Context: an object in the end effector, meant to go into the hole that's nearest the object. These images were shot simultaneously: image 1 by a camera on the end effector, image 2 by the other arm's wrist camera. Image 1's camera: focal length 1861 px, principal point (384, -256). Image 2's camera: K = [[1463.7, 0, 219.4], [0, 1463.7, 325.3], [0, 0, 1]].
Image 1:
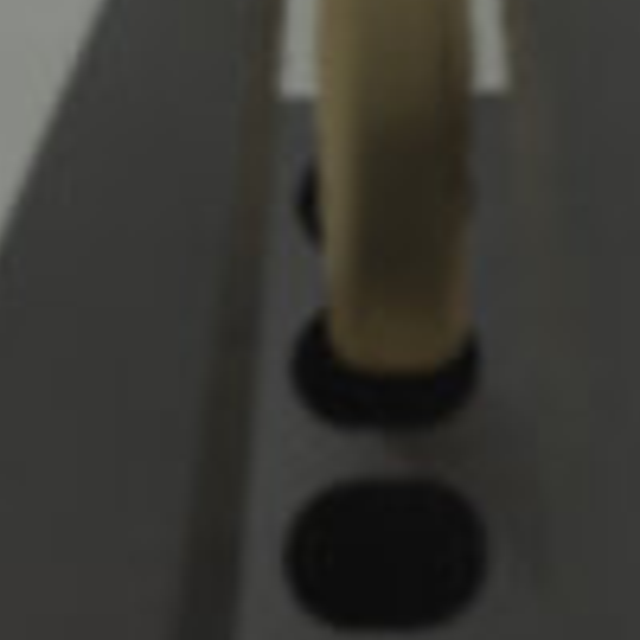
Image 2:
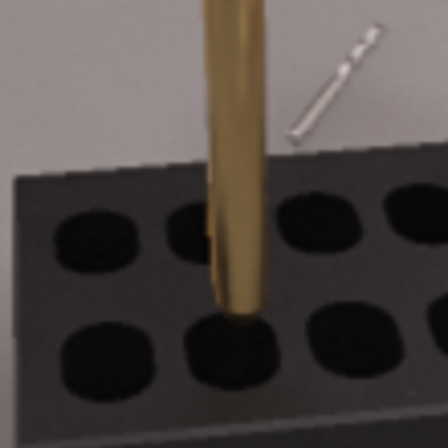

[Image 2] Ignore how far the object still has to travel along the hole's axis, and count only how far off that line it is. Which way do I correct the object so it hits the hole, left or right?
left
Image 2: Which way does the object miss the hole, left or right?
right
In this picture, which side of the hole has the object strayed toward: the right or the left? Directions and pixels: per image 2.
It has strayed toward the right.
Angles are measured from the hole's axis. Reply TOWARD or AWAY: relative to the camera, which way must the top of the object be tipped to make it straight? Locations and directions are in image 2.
TOWARD
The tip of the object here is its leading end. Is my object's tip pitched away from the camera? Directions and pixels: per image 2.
No.
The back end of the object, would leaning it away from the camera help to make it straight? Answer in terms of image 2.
No
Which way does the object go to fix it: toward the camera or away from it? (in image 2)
Toward the camera, 1.9 mm.
